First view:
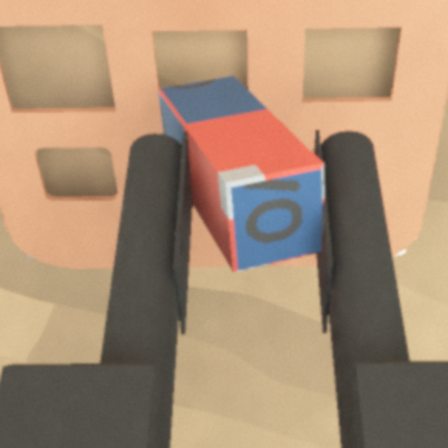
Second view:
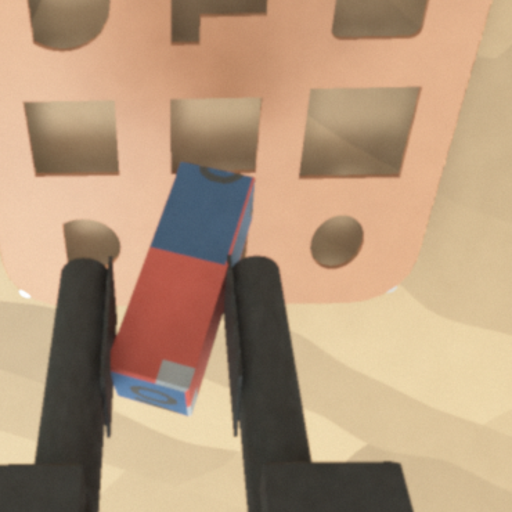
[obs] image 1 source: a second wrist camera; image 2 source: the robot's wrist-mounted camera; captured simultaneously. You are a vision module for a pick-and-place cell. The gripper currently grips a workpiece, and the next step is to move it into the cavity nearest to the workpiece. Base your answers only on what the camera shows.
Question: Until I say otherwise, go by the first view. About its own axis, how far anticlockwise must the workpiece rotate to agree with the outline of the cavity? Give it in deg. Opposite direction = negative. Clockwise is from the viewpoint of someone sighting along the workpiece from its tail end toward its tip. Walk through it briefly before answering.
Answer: Across its tip, its midline runs from (164,123) to (232,111)
Matched to the cavity, that would run from (164,123) to (232,111)
So it's rolled about 0°
So: 0

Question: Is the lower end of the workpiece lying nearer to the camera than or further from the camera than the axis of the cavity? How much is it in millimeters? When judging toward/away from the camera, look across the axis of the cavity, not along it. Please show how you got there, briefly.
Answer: The first view: tip at (199,117), cavity at (202,68)
The second view: tip at (218,189), cavity at (214,137)
Let g be the gap along the axis, d the offset away from the first view's camera, and s the offset to the right in the first view
s ≈ -0.1 mm
In the first view it looks 10.7 mm out along the axis: 0.61 g + 0.79 d = 10.7
In the second view it looks 11.6 mm out along the axis: 0.55 g - 0.82 d - 0.17 s = 11.6
Solving: g = 19.2 mm, d = -1.3 mm
So: nearer, 1.3 mm

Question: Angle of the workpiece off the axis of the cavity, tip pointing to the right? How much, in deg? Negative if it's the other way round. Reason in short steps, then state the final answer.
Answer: Tip at (199,117)
50 mm back along its center line: (277,217)
If it were straight, that would be at (188,305)
The difference has a component of 81.3 px to the right
At about 5.85 px/mm, that's 81.3 / 5.85 = 13.9 mm
Its tail end leans asin(13.9 / 50) = 16° that way, so its tip points to the left
So: -16

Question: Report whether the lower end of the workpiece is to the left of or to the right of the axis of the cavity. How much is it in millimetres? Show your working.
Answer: Tip at (199,117), cavity at (202,68)
Gap along the axis ≈ 19.2 mm
Pushed straight in, it lands at (201,64)
Its miss has a component of 0.3 px to the left
Scale that way ≈ 4.25 px/mm
Offset = 0.3 / 4.25 = 0.1 mm
So: left, 0.1 mm

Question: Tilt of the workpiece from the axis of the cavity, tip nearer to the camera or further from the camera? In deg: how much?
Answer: further, 22°
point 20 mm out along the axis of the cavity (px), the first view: (198,124)
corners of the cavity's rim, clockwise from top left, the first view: (151,31), (247,29), (248,103), (159,104)
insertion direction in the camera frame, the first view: [0.01, -0.69, 0.73]
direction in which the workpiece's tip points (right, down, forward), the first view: [-0.29, -0.37, 0.88]
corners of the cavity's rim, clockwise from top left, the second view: (169,99), (262,97), (255,173), (170,174)
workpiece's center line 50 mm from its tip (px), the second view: (150,390)
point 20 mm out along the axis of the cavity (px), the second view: (219,186)
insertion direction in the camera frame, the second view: [0.01, -0.69, 0.73]
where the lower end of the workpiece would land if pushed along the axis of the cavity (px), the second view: (214,142)

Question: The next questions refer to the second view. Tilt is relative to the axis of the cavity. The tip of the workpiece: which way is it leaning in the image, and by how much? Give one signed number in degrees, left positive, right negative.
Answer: -20°

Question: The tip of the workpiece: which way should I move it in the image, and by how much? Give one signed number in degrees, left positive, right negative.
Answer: 20°
